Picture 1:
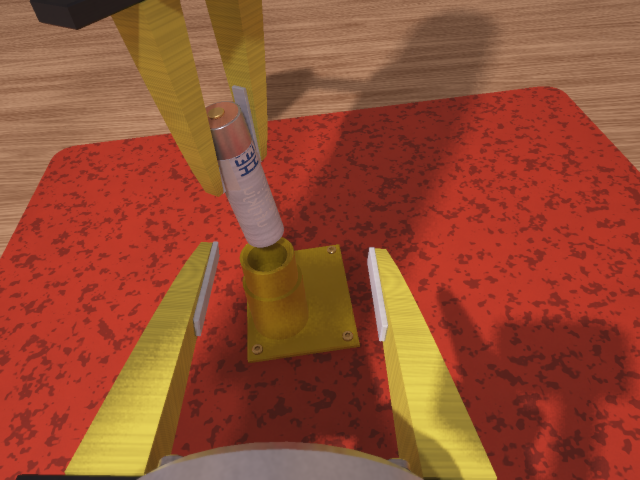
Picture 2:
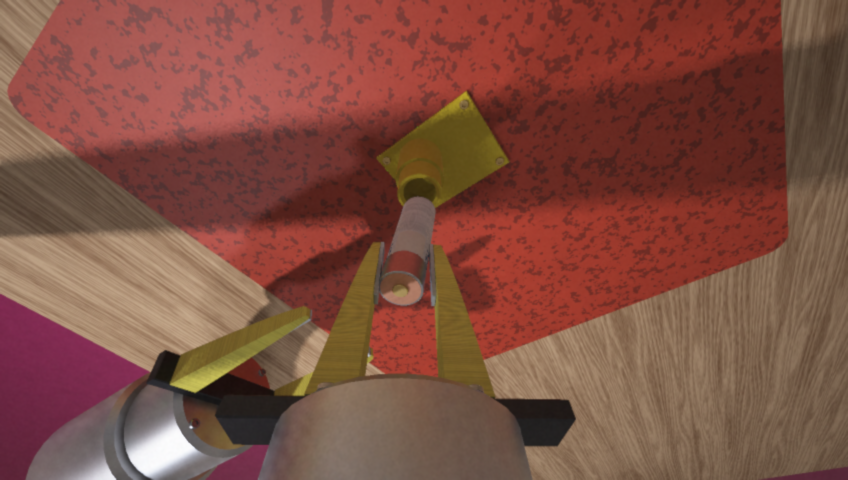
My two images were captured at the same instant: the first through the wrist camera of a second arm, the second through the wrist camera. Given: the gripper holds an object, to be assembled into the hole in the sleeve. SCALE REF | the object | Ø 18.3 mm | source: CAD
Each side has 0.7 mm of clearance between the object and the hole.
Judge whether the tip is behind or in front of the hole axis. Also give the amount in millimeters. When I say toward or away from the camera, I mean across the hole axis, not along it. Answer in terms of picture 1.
in front, 2 mm
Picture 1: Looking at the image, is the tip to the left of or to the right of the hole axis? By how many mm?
right, 1 mm
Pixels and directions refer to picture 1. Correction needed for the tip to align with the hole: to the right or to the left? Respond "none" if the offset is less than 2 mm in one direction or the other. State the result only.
none
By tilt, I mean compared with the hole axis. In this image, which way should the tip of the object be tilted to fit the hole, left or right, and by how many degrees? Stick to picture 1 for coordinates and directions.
Left, 7 degrees
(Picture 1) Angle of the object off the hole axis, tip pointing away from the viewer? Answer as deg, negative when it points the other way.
2
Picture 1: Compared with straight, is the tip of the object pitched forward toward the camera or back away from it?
The tip is pitched back away from the camera.
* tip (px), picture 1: (265, 233)
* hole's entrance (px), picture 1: (266, 253)
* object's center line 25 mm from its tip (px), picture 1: (249, 193)
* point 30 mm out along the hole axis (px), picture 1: (255, 206)
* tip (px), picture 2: (419, 211)
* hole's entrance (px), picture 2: (419, 194)
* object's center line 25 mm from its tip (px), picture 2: (413, 235)
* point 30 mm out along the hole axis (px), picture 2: (419, 223)
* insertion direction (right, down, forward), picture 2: [0.00, -0.61, 0.79]
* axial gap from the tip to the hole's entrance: 15 mm
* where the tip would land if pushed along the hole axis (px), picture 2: (419, 197)
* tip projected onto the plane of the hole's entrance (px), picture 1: (270, 255)
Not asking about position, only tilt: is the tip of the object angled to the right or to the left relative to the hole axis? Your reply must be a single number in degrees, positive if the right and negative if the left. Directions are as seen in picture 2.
6
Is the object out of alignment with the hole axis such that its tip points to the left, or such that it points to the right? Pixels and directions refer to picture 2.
right
